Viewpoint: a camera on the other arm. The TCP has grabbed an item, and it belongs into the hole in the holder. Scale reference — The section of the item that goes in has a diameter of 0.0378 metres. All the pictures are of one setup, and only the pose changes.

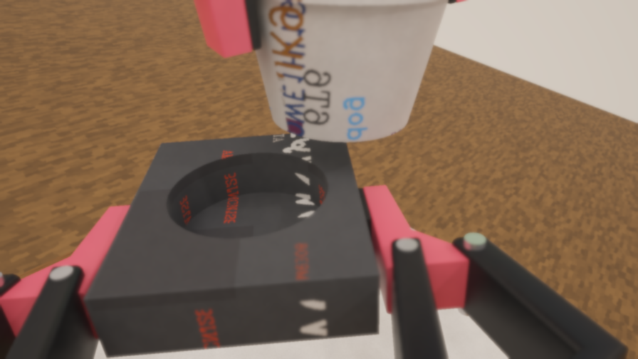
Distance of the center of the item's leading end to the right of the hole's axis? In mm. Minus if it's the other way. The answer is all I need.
26.7

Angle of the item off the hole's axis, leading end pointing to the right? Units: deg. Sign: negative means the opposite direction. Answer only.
-4.0

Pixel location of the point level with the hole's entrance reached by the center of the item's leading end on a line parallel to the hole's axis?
(341, 156)

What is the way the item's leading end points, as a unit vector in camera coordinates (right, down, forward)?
[-0.01, 0.88, 0.47]

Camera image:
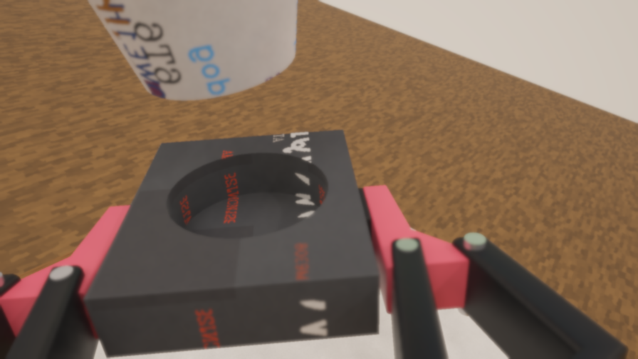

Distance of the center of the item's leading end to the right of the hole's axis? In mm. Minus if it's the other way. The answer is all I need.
-2.2

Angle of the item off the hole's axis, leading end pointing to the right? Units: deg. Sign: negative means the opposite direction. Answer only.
6.2

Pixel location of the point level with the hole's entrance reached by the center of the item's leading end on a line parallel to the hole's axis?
(237, 175)

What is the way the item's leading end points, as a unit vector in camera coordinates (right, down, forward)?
[0.14, 0.80, 0.58]

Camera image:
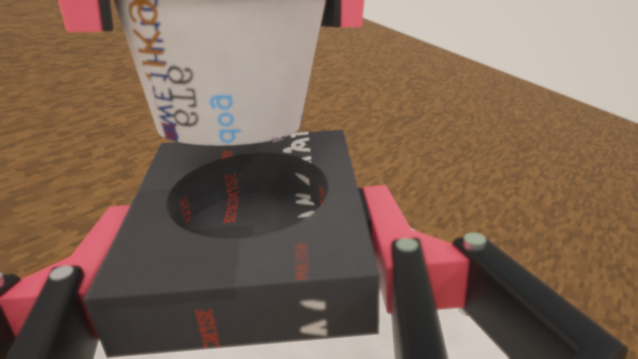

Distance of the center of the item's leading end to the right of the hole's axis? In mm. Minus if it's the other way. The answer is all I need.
-2.2

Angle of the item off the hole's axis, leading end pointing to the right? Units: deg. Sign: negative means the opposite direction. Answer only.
-5.5

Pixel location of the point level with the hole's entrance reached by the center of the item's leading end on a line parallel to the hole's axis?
(237, 170)

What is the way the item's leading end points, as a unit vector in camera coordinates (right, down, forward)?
[-0.01, 0.94, 0.34]

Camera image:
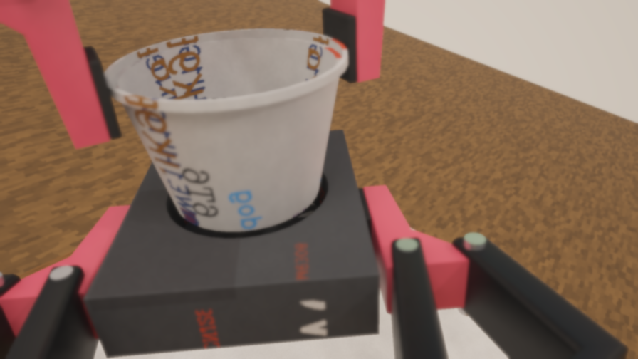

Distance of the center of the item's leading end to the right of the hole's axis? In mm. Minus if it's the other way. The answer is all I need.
0.0

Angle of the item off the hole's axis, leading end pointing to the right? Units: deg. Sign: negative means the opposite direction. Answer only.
0.0

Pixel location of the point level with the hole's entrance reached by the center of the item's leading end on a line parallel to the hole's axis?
(248, 189)

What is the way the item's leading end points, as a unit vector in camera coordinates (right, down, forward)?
[0.05, 0.86, 0.50]

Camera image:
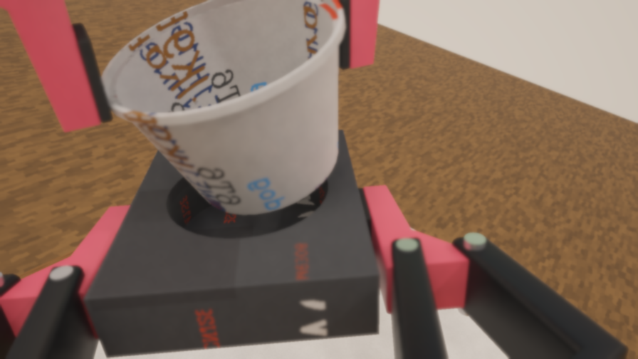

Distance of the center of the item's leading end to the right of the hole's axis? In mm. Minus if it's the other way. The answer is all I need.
6.1

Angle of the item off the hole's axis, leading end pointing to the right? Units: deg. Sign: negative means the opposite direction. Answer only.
11.9

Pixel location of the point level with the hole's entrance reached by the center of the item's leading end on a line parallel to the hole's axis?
(270, 182)

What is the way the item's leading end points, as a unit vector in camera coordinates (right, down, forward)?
[0.22, 0.73, 0.65]

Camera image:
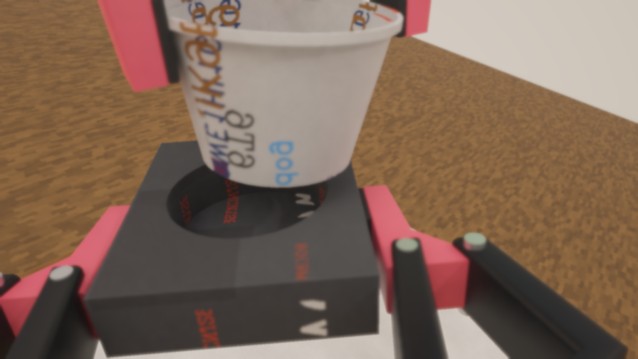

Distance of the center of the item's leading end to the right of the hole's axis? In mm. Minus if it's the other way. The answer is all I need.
8.8

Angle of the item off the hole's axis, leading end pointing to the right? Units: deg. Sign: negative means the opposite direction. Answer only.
-6.5

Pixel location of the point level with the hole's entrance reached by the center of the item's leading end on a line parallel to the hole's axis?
(281, 185)

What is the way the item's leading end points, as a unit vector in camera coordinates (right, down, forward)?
[-0.06, 0.88, 0.47]

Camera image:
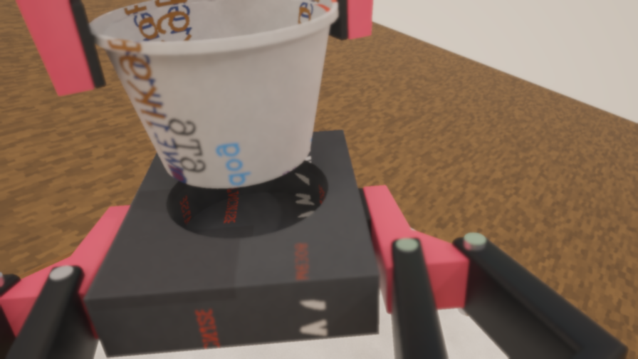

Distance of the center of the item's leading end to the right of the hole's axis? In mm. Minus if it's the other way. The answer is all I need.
-1.1

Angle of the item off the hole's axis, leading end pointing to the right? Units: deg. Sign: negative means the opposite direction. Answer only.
0.0

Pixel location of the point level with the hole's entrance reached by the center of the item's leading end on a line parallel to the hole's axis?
(243, 183)

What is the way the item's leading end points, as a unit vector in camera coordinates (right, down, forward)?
[0.05, 0.86, 0.50]

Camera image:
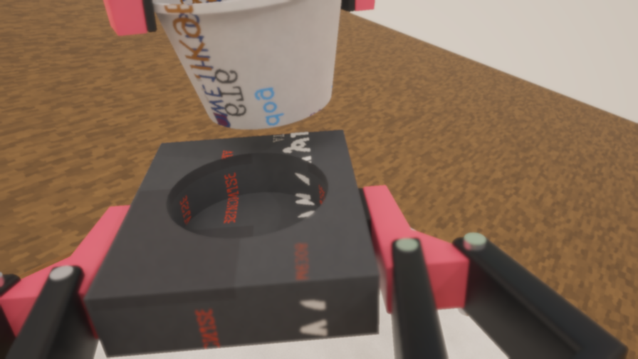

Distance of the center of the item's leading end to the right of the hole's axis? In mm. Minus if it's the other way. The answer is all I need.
9.2

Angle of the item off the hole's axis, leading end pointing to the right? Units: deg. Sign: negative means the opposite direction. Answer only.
4.1

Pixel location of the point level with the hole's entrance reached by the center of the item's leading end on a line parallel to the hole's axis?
(274, 139)

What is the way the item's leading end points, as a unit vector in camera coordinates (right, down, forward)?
[0.12, 0.84, 0.53]
